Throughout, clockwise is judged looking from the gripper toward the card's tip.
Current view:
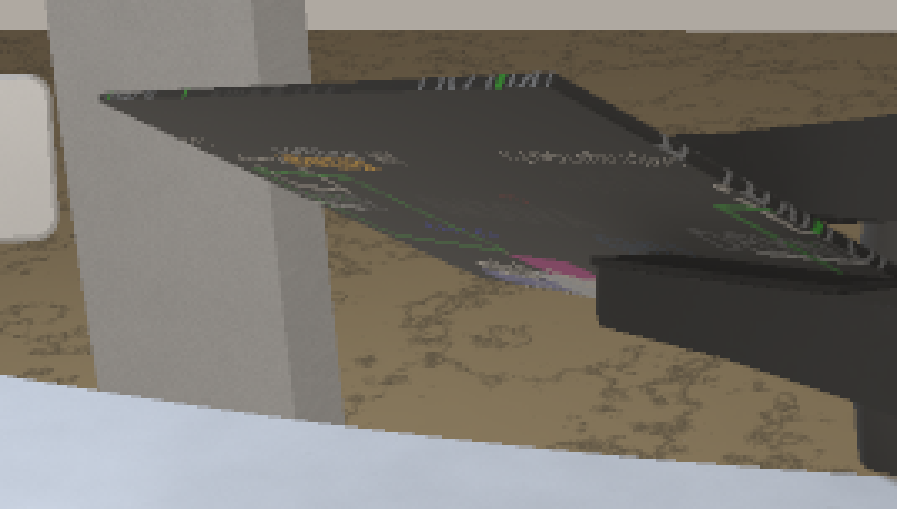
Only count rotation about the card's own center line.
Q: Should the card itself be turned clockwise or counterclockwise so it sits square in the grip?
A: Counterclockwise
